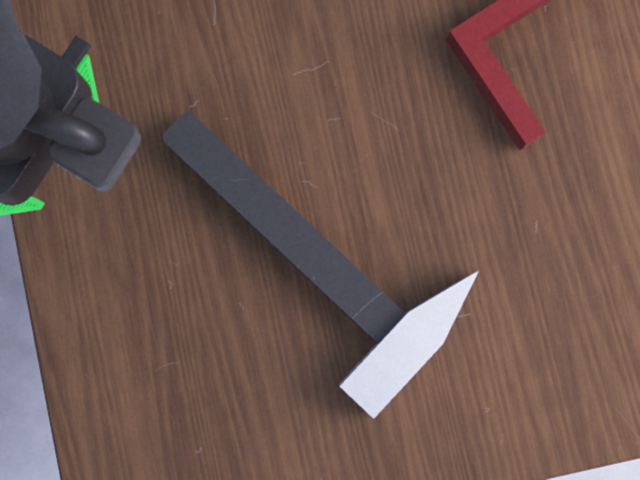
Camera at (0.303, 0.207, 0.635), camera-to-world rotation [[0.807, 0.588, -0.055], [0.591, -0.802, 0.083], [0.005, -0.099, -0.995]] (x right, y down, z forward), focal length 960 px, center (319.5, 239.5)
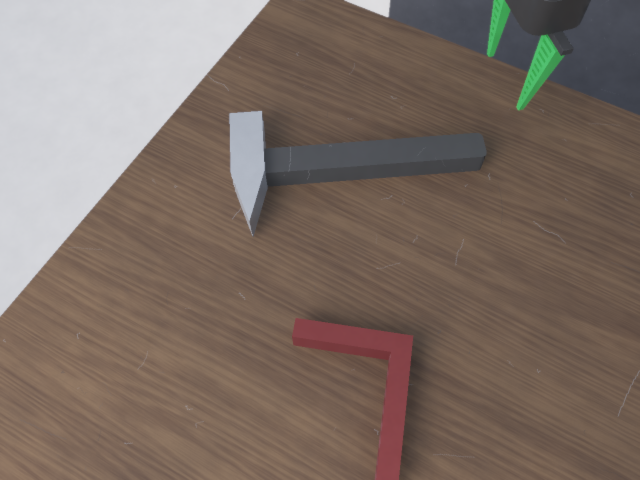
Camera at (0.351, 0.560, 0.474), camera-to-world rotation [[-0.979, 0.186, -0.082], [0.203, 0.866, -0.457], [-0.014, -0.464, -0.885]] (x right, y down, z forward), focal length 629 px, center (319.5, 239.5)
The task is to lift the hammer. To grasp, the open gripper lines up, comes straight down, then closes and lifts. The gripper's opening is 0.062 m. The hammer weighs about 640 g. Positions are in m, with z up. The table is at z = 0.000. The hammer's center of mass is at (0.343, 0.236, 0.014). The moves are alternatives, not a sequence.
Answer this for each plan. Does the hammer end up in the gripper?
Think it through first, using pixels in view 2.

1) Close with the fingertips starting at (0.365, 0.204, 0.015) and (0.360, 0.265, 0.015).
Open fingertips: (231, 137) and (247, 193)
Their height above the table: 0.015 m
Way in: a finger hits the hammer at (229, 124).
Answer: No

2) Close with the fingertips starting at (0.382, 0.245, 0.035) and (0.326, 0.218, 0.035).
Open fingertips: (215, 165) and (274, 128)
Their height above the table: 0.035 m
Way in: clear.
Between the pads: nothing. They close 0.006 m short of it.
Answer: No
